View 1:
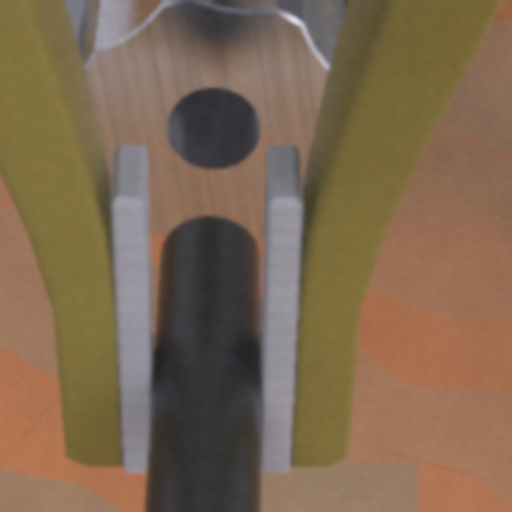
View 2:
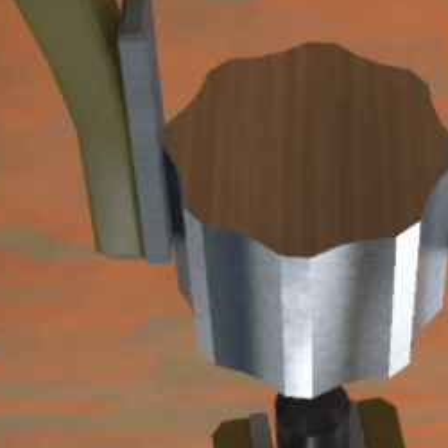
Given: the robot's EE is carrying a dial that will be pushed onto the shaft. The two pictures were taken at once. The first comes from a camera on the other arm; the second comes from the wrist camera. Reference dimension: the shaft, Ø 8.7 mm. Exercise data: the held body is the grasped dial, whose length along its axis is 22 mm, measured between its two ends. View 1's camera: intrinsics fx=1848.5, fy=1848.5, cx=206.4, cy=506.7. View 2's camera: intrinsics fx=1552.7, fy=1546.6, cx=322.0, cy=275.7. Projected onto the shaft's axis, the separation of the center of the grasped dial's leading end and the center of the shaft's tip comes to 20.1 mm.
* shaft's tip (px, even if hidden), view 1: [210, 247]
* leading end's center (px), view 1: [213, 129]
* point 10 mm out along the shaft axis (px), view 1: [212, 185]
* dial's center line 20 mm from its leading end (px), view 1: [216, 28]
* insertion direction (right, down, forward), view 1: [-0.02, 0.67, -0.74]
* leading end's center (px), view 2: [311, 289]
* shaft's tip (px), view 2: [312, 397]
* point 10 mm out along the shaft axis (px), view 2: [311, 346]
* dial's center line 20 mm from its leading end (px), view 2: [309, 160]
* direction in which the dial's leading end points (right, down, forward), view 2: [0.00, 0.62, 0.79]
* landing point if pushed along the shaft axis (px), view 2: [312, 396]
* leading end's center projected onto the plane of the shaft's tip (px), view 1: [210, 248]
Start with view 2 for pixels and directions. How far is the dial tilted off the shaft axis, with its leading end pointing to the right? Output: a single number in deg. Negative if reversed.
0
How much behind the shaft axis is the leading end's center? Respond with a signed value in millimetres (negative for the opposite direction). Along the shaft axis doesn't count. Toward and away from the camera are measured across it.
0.1
